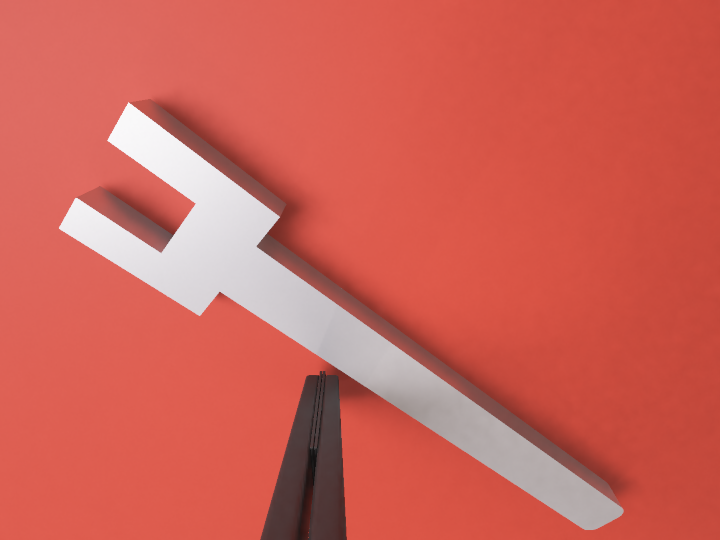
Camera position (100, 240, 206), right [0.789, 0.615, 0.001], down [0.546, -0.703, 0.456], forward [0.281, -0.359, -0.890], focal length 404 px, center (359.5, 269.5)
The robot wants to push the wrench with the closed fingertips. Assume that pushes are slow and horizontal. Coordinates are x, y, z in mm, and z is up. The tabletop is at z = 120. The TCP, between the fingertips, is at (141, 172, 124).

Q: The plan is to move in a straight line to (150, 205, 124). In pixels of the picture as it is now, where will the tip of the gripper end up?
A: (432, 328)

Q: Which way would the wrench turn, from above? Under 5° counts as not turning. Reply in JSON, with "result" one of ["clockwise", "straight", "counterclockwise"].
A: {"result": "clockwise"}

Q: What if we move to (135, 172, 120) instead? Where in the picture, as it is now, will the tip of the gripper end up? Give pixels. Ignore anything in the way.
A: (306, 370)

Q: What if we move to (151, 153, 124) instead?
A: (313, 445)

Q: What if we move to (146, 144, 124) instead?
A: (282, 455)

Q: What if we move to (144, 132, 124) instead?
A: (255, 473)
